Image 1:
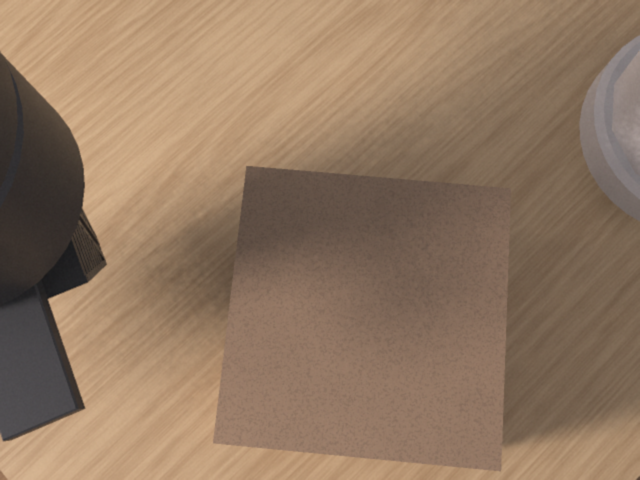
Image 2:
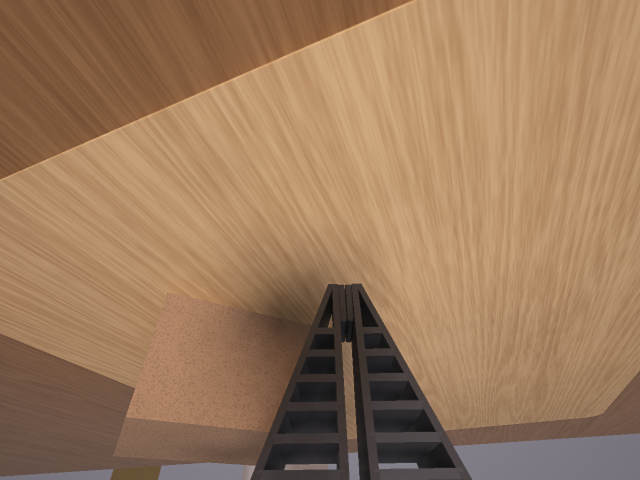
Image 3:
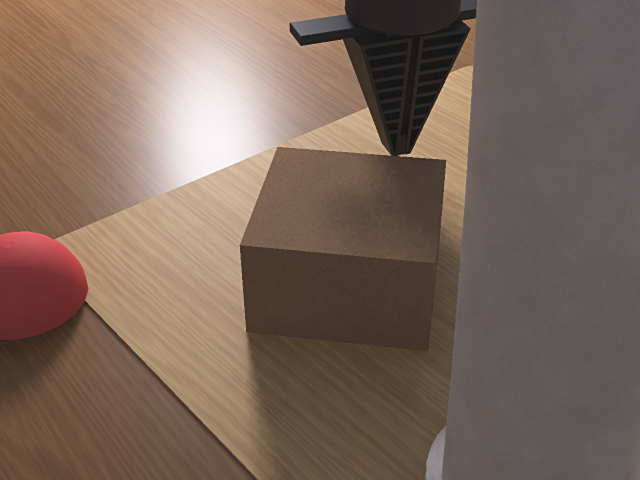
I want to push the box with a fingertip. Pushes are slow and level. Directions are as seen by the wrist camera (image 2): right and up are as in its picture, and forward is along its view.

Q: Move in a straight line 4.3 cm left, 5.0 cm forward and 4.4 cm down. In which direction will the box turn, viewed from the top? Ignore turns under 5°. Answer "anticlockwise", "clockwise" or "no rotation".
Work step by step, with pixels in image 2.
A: The push goes from (344, 296) to (256, 363).
In image 2, it goes mostly left.
The center of mass is at (225, 392). Projected to the push's height, it's at (227, 380).
The push's line passes through the center of mass.
Pushing left, through the center of mass, slides it with almost no turn.
Answer: no rotation
